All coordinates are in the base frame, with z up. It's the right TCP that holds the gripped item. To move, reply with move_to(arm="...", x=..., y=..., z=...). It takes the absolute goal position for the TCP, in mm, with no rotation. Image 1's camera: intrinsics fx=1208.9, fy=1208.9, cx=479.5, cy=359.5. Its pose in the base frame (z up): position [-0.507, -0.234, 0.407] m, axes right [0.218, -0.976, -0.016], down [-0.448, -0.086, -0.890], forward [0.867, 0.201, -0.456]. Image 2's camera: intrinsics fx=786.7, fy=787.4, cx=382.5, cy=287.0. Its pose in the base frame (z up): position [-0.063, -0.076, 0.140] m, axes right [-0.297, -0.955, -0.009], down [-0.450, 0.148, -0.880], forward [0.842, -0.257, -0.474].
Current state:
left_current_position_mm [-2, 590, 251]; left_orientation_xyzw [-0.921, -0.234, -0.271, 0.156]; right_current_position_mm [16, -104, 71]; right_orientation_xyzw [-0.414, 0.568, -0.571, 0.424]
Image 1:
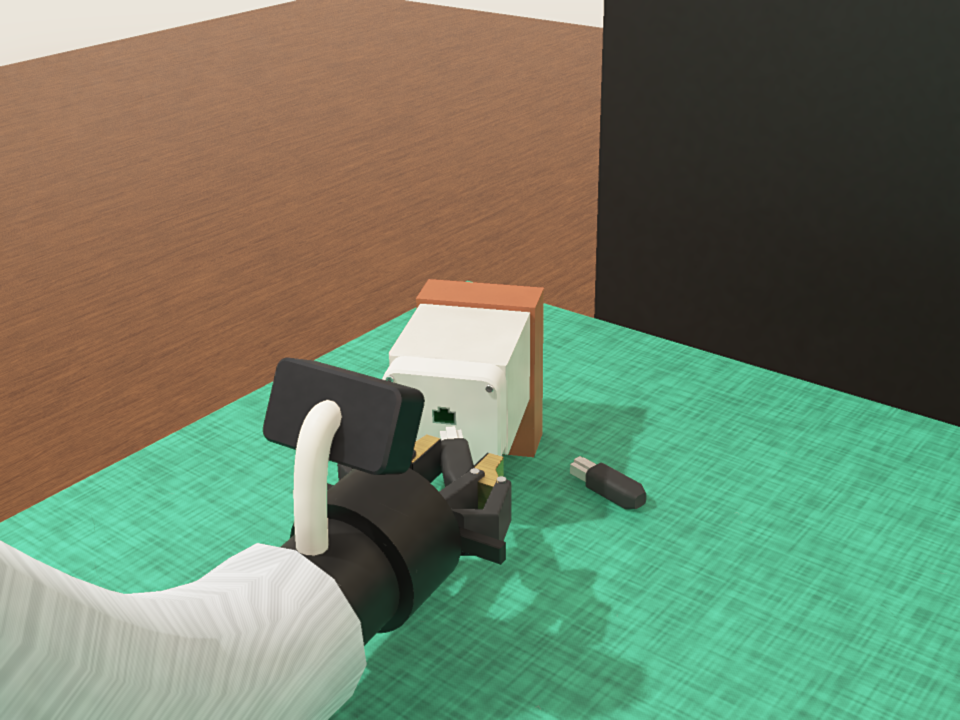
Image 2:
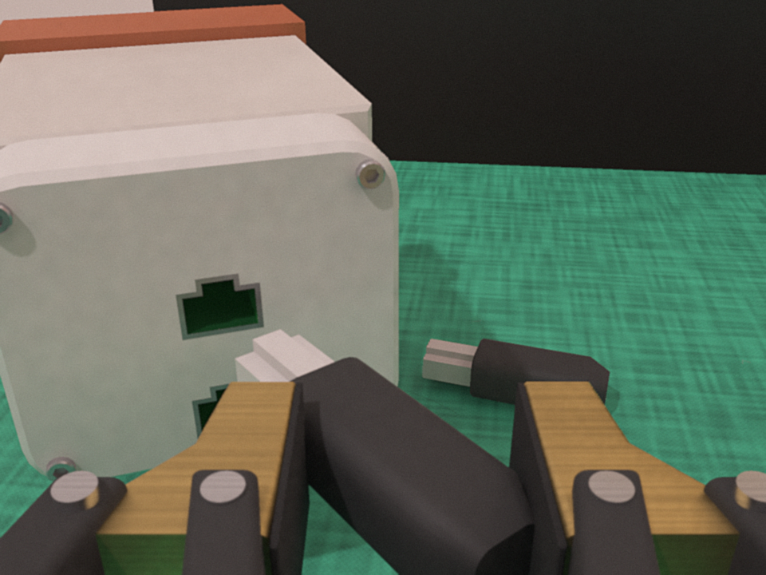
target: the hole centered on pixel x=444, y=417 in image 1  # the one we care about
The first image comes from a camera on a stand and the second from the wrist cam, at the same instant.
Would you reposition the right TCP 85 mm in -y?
move_to(arm="right", x=16, y=-189, z=71)
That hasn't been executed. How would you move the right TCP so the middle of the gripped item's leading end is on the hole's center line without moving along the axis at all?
move_to(arm="right", x=16, y=-98, z=76)
